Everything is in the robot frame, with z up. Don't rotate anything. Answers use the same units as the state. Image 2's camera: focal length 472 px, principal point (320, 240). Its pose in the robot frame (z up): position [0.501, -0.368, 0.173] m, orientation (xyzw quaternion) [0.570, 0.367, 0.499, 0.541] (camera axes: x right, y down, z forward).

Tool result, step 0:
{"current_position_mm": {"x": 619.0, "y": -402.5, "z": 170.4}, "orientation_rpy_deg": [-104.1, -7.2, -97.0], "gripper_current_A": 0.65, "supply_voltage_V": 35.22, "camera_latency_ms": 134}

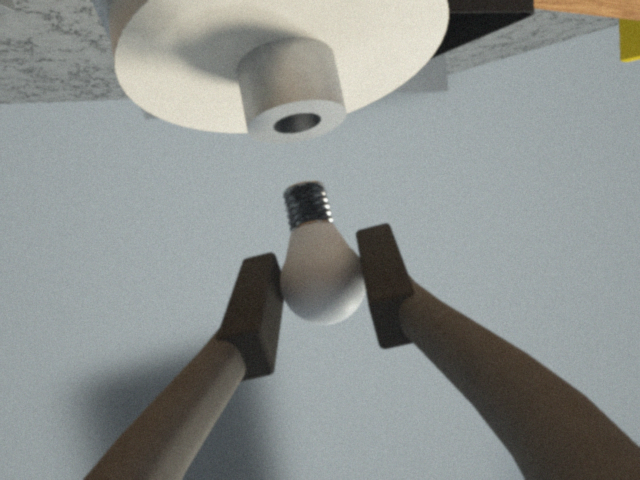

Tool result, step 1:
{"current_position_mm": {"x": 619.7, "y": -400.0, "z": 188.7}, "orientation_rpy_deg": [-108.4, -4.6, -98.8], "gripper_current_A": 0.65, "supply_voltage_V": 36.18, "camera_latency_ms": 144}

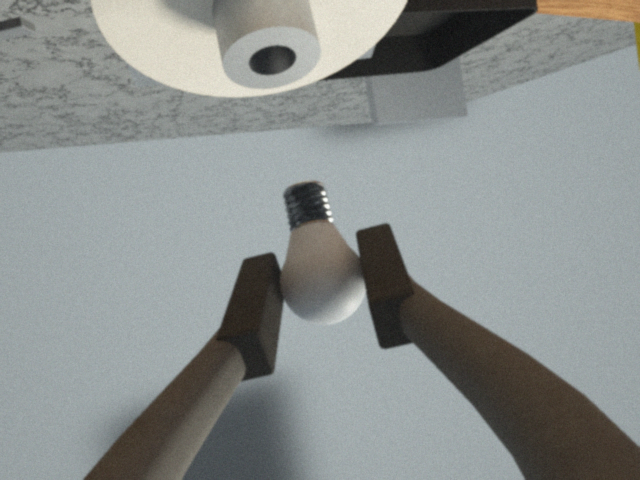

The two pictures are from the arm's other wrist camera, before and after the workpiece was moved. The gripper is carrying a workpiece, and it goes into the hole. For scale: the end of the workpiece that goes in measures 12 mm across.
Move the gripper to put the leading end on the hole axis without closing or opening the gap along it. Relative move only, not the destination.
{"x": -7.8, "y": 1.4, "z": -2.4}
